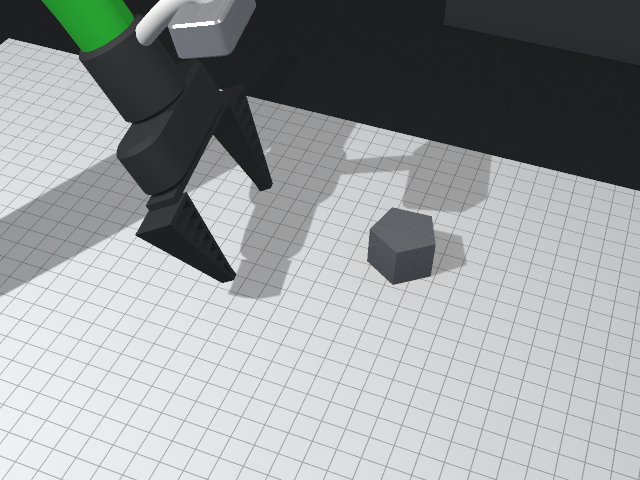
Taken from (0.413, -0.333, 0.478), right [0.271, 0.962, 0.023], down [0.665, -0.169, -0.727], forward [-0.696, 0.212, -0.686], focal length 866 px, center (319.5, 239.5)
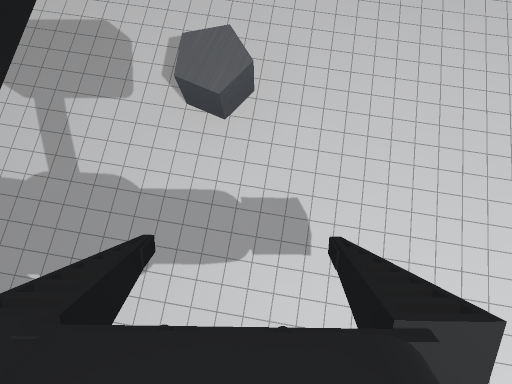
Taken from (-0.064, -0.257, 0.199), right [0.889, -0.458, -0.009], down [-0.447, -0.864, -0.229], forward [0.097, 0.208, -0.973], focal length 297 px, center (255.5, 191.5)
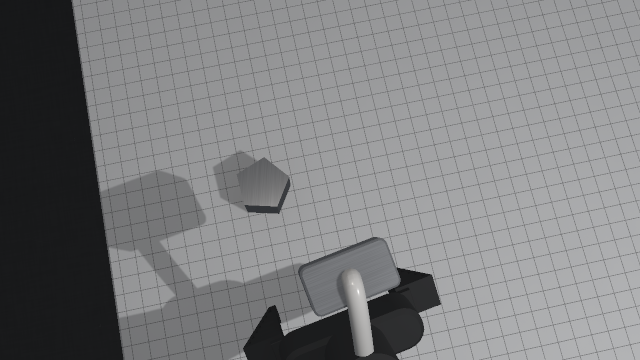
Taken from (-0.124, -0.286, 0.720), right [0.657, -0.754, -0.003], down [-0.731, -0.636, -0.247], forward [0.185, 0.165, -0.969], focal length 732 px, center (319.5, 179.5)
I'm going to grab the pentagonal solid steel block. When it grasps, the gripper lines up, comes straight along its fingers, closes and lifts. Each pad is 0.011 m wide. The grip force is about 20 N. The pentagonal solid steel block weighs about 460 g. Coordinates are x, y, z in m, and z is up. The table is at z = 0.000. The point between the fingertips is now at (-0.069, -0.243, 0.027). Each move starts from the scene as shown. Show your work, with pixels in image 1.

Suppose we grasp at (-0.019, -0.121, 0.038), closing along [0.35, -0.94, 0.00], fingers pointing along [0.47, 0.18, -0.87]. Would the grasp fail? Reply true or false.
Open fingertips: (371, 262) and (471, 210)
Their height above the table: 0.038 m
Way in: clear.
Between the pads: nothing. They close 0.002 m short of it.
Answer: true

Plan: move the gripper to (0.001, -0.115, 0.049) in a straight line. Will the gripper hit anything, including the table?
Path of the gripper's tip: (249, 230) to (441, 241)
Height above the table: 0.027 m to 0.049 m
Nothing is in the way.
Answer: No
